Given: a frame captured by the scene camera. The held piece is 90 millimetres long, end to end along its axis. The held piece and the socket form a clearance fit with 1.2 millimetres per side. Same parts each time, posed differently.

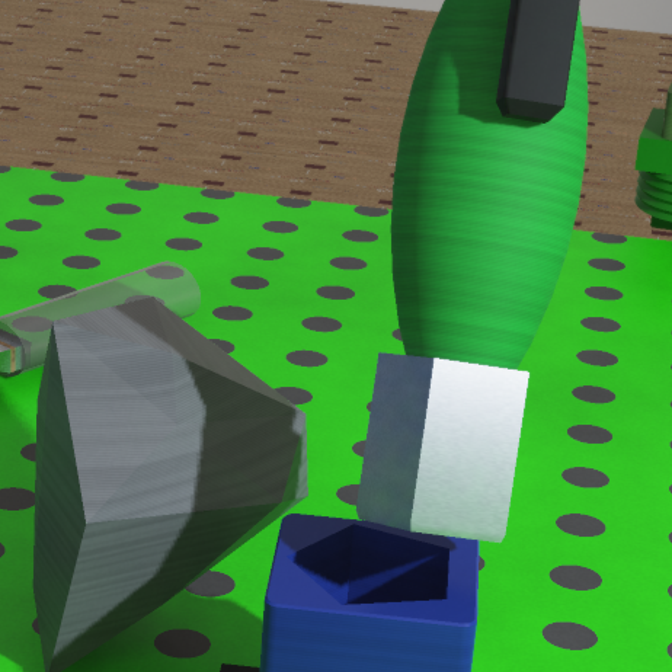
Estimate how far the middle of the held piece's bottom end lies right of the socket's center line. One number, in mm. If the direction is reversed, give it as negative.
9

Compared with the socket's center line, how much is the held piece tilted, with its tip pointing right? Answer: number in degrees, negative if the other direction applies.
-3

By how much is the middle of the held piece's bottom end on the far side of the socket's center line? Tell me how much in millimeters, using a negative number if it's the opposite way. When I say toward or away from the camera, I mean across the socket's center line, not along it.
-3

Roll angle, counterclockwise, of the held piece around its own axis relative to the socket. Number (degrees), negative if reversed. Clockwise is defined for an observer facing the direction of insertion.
-1

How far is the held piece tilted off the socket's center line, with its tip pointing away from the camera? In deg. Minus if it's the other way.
-24
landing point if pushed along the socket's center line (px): (430, 581)

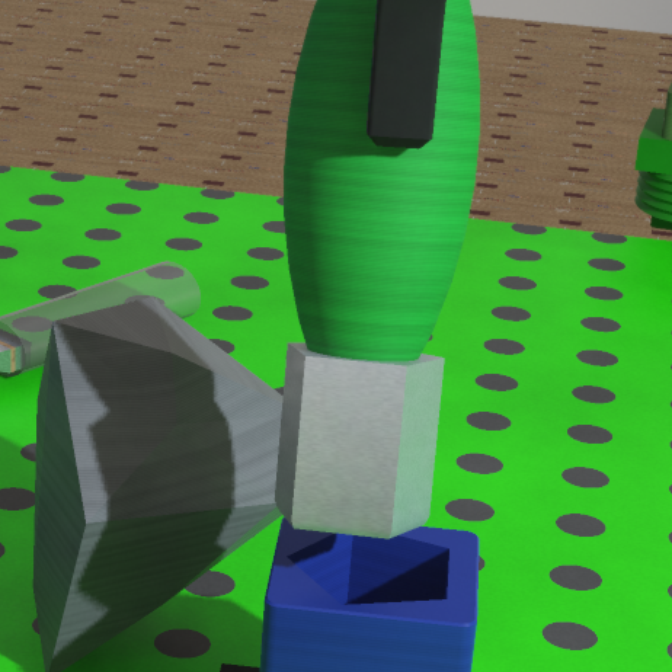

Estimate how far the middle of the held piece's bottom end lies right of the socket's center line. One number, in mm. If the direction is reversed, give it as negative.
-5

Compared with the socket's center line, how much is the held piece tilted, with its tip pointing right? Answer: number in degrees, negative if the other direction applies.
0

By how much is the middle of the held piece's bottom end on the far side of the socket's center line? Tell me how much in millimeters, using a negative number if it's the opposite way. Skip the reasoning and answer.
-6

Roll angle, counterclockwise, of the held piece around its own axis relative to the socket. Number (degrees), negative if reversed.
-21

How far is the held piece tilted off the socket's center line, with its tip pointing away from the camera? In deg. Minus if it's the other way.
-16
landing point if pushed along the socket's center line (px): (342, 582)

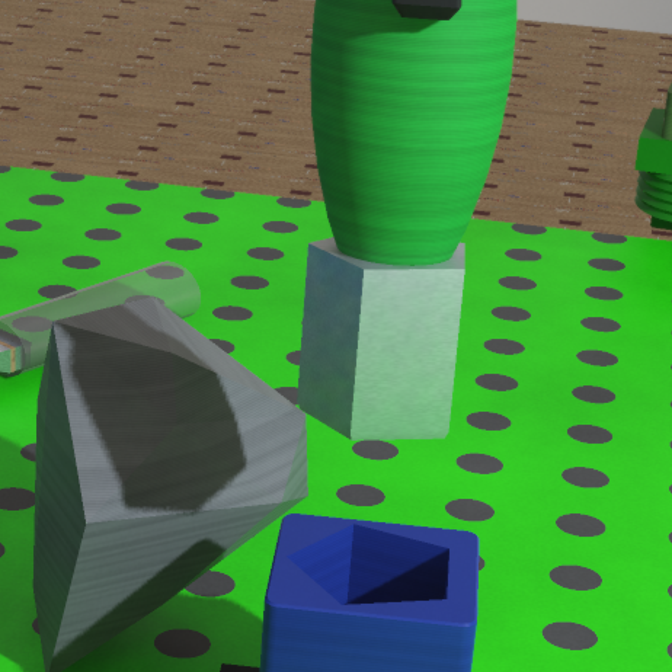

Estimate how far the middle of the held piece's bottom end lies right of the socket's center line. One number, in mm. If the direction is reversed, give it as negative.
-1

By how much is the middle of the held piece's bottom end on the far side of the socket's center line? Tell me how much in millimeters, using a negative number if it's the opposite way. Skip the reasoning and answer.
-3

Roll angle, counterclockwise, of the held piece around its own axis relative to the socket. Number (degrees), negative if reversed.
1

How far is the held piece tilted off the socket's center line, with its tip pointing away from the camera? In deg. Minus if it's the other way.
-5
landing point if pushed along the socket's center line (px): (365, 575)

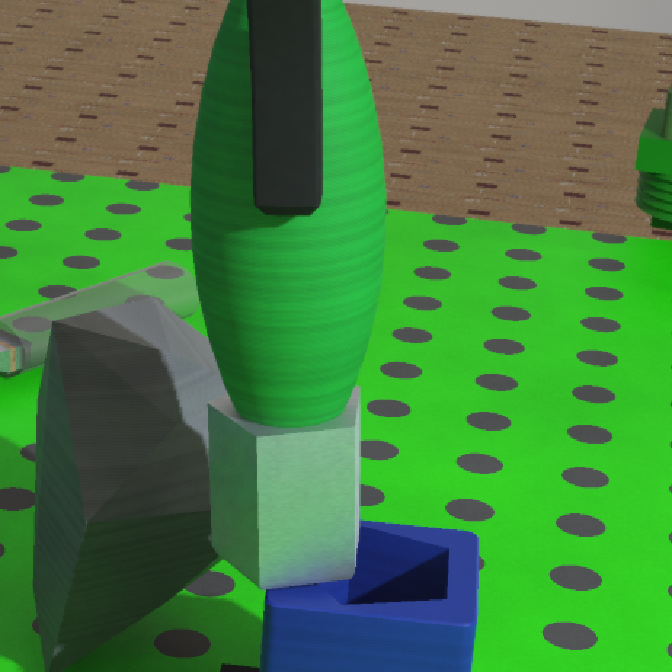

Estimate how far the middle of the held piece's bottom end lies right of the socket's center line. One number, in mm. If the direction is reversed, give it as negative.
-13

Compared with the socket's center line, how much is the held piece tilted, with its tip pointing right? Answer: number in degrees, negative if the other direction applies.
4

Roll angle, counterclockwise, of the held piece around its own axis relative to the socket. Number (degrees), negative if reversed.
1

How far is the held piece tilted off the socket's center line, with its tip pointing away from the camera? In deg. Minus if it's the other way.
0
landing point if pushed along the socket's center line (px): (291, 560)

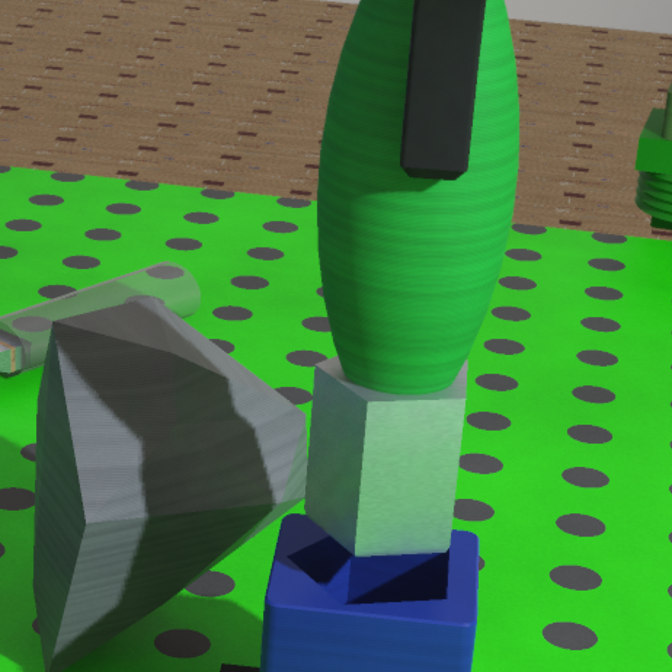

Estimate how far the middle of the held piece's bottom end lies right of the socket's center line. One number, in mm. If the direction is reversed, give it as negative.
1

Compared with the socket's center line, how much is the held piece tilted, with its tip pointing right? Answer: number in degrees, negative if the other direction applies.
0

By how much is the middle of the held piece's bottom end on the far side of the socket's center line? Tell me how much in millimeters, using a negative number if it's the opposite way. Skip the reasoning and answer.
0

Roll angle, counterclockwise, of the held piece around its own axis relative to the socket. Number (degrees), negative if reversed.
0

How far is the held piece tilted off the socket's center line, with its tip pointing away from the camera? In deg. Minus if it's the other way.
0
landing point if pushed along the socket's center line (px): (380, 566)

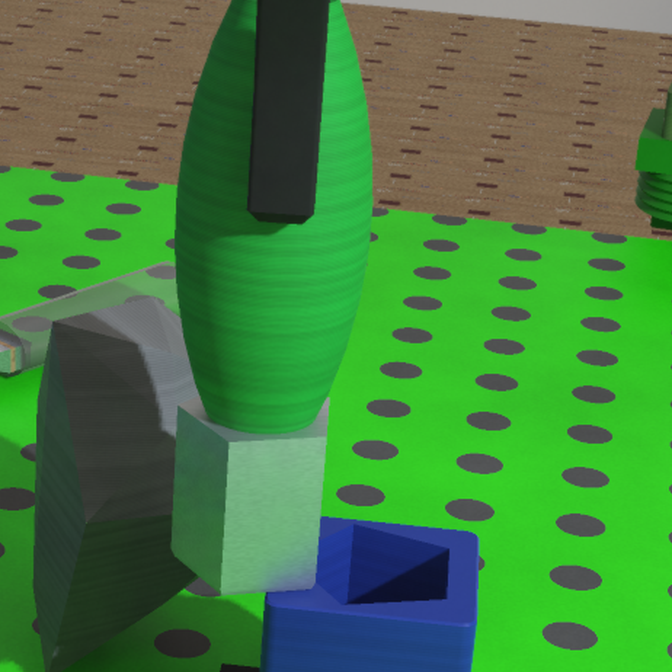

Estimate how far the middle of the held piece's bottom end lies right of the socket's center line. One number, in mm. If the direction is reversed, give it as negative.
-20

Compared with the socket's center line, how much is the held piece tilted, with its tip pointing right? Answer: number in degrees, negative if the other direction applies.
0

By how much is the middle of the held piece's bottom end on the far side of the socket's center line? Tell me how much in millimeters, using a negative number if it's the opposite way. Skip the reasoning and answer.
-3

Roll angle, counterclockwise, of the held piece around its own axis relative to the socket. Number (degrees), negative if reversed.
3

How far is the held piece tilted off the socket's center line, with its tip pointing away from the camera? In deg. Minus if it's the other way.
-1
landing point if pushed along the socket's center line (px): (250, 563)

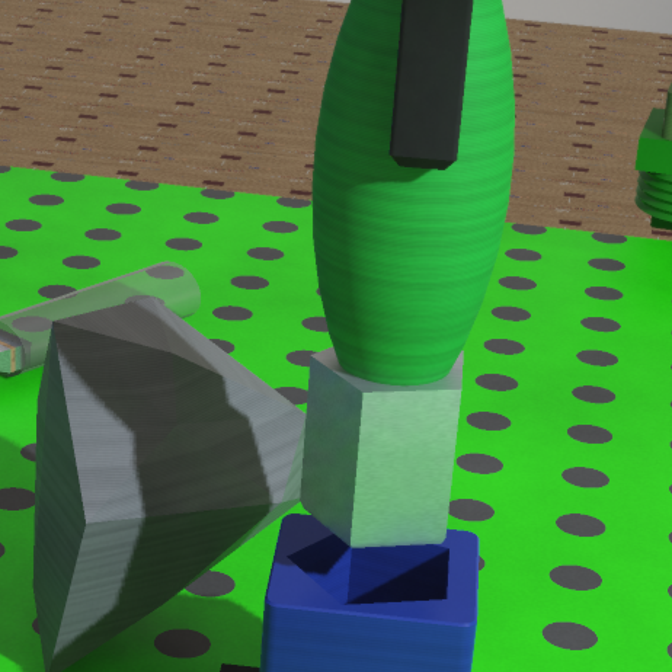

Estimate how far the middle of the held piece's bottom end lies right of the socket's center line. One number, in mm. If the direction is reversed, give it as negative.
0

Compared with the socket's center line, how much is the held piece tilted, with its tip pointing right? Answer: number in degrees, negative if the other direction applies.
0

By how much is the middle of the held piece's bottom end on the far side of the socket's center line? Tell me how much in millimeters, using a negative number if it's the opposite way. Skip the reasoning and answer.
0

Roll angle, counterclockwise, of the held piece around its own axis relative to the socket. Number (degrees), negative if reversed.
0

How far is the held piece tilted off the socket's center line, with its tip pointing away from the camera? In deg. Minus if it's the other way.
0
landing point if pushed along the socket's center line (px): (375, 565)

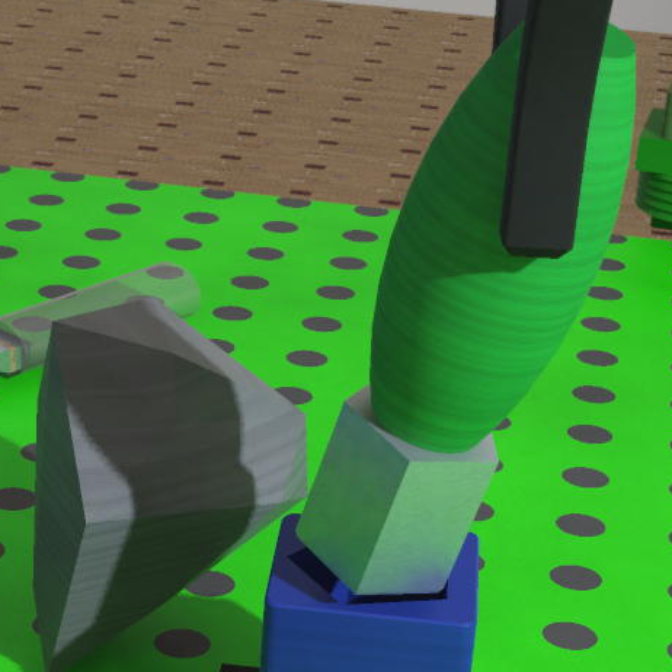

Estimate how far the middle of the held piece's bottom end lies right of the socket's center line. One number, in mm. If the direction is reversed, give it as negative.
-1

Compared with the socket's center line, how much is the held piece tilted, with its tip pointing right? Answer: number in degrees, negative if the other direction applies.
-14

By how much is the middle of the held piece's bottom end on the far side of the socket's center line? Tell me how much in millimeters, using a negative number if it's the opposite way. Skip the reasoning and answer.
-5

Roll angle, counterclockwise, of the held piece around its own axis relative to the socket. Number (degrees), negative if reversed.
11

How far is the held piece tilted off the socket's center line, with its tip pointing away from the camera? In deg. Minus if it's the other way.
8
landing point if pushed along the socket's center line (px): (369, 581)
